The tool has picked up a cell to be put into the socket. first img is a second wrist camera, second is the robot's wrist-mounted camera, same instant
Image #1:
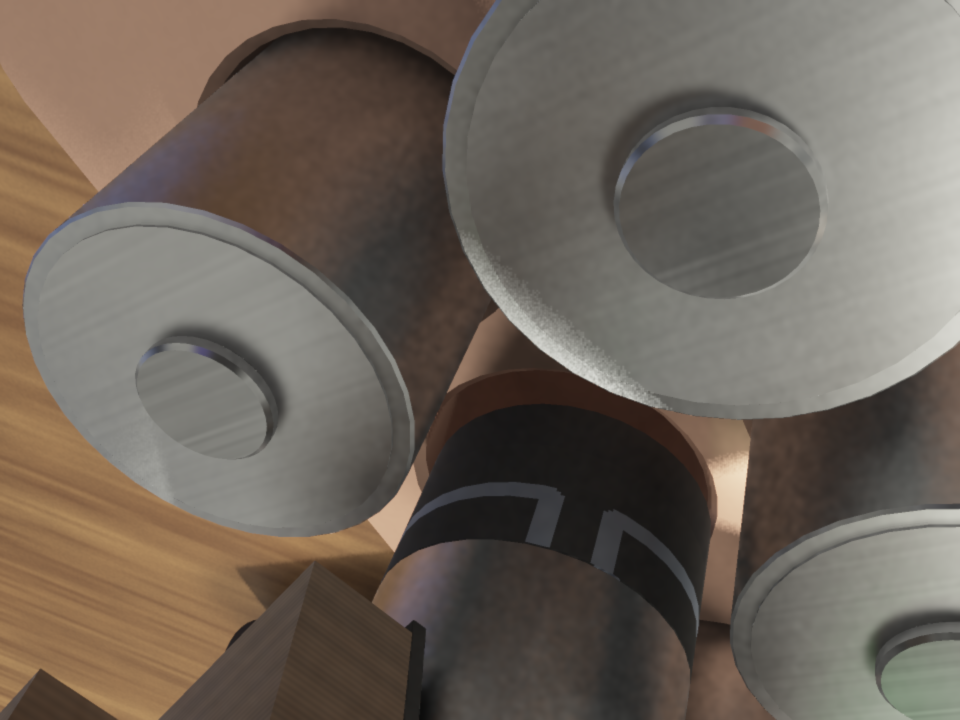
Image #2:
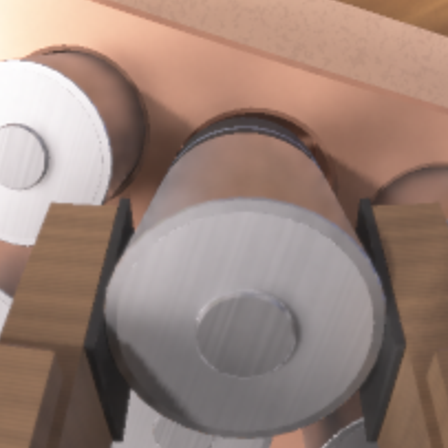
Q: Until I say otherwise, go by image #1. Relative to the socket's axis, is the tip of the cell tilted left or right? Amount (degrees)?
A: 0°
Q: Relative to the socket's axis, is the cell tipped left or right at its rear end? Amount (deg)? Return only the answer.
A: 0°
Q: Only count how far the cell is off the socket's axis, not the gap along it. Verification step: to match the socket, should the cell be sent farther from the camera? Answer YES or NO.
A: NO
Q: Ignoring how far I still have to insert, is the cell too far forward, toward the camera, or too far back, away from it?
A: It's too far back.
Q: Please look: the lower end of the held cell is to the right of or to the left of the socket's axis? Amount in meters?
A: right, 0.0012 m
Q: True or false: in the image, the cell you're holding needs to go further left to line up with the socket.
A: True
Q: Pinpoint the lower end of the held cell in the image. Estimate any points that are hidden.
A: [568, 509]
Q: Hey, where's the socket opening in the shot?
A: [559, 490]
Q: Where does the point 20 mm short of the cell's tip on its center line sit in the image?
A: [514, 693]
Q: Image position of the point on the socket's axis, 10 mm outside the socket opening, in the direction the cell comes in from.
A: [534, 572]
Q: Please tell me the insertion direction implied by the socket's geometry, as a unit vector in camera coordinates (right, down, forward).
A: [0.27, -0.60, 0.75]
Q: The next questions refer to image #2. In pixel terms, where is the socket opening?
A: [253, 191]
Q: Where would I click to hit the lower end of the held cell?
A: [244, 193]
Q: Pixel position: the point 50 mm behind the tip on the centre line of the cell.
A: [244, 331]
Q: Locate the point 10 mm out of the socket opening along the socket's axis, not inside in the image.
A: [254, 207]
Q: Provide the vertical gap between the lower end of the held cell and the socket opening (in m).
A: 0.0013 m
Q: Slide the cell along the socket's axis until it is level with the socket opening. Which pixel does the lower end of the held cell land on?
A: [244, 191]
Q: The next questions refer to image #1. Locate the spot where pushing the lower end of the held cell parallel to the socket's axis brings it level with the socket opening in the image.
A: [571, 499]
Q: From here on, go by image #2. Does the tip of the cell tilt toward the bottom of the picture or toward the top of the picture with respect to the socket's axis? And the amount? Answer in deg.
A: 0°
